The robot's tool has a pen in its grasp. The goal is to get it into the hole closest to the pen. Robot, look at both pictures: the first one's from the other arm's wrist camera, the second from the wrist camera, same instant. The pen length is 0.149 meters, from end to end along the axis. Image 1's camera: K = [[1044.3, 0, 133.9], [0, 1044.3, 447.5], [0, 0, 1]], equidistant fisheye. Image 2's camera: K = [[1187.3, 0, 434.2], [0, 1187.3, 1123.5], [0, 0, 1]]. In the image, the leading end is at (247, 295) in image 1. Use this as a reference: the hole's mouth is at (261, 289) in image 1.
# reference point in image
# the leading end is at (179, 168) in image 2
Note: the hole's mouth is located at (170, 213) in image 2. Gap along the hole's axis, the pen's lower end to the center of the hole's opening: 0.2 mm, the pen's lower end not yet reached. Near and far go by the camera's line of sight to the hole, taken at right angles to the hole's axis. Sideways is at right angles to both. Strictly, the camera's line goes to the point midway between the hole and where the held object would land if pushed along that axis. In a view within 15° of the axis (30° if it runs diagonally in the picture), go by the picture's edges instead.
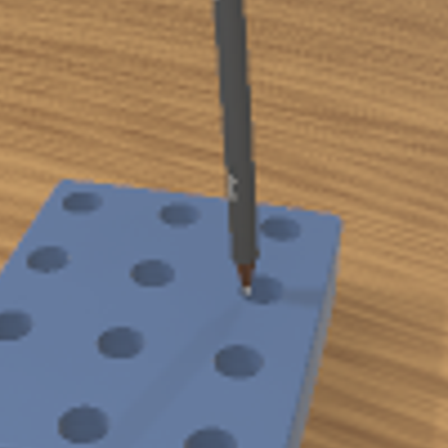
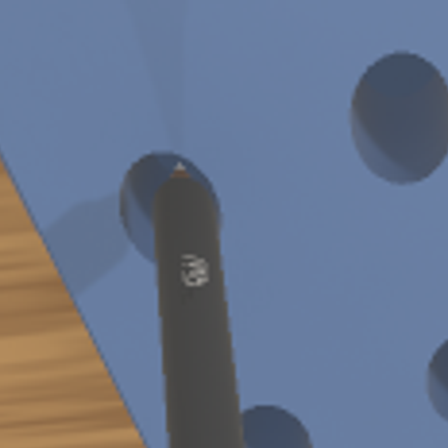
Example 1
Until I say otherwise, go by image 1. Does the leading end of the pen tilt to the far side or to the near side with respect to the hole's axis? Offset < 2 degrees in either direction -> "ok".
Near side
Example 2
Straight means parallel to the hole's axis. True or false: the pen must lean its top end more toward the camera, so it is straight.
True
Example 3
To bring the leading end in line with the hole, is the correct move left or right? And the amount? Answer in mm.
4 mm right
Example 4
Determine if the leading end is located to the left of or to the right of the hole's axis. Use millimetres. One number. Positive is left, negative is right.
4
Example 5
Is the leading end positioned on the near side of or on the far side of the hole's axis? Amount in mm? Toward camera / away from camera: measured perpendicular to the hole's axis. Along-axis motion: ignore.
3 mm to the near side
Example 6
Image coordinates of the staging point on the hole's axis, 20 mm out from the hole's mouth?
(264, 230)
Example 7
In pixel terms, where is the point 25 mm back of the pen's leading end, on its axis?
(242, 216)
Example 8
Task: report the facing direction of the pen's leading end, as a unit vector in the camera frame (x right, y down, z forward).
[0.11, 0.76, 0.65]
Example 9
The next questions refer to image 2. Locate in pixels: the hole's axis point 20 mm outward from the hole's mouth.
(157, 283)
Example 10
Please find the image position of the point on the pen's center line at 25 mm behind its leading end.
(189, 264)
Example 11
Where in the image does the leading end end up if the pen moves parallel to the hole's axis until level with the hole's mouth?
(180, 167)
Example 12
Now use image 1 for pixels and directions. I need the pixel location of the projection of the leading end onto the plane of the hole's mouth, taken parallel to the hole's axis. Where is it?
(247, 296)
